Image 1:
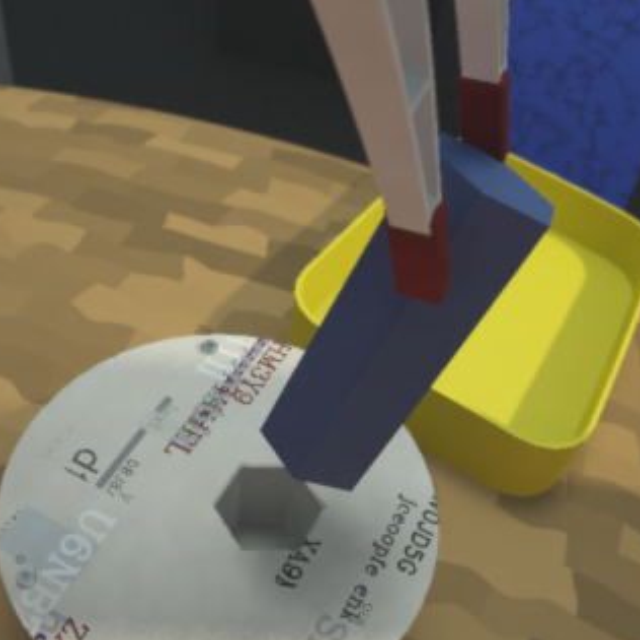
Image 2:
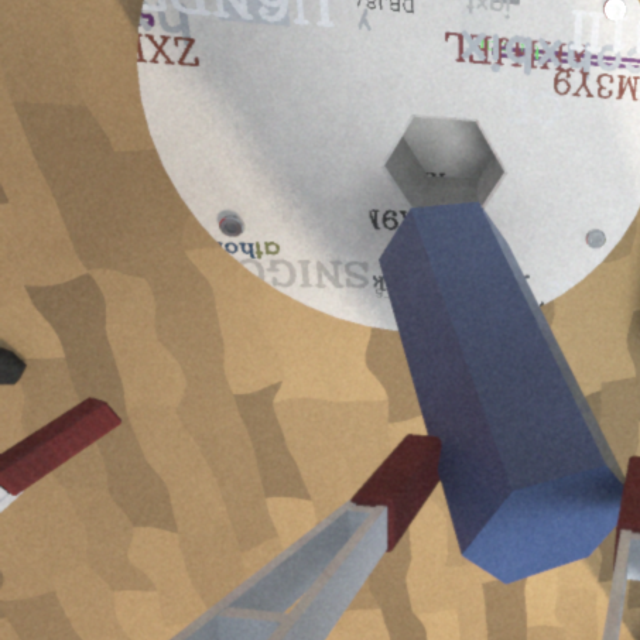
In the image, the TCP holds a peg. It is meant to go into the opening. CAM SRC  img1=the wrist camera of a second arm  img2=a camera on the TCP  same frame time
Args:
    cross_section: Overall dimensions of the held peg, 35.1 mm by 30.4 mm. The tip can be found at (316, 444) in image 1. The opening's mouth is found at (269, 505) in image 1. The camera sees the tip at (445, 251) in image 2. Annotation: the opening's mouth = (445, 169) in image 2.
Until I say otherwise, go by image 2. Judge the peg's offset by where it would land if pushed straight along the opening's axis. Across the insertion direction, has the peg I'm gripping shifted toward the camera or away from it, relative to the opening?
It has shifted away from the camera.
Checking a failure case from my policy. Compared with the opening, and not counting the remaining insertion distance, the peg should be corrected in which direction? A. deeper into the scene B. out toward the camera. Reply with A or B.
B
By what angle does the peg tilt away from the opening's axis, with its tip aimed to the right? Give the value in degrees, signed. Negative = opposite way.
-18.4
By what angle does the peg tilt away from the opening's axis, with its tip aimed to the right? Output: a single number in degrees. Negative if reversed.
-18.4
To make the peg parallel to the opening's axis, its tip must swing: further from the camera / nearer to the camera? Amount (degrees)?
Further, 9.3°
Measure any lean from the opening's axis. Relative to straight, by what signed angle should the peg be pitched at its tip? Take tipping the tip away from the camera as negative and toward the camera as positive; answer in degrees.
-9.3°
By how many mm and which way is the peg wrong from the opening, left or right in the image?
4.8 mm right
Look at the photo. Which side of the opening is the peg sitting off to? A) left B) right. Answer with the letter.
B
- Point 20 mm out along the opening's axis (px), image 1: (273, 472)
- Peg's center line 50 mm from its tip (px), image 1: (403, 312)
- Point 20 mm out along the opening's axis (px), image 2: (440, 190)
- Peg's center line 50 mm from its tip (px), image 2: (495, 377)
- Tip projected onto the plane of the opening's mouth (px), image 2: (454, 202)
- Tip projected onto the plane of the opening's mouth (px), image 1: (301, 513)
